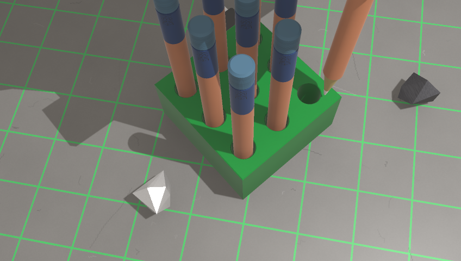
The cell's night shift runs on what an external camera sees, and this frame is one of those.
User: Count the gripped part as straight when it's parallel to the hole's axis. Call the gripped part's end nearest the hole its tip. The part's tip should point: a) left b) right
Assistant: b
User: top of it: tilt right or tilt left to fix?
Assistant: left
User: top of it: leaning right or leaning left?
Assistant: right
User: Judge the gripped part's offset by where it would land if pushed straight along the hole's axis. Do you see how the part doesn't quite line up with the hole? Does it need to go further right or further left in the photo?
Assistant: It needs to go further left.
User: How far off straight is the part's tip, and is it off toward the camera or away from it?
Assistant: 5°, toward the camera
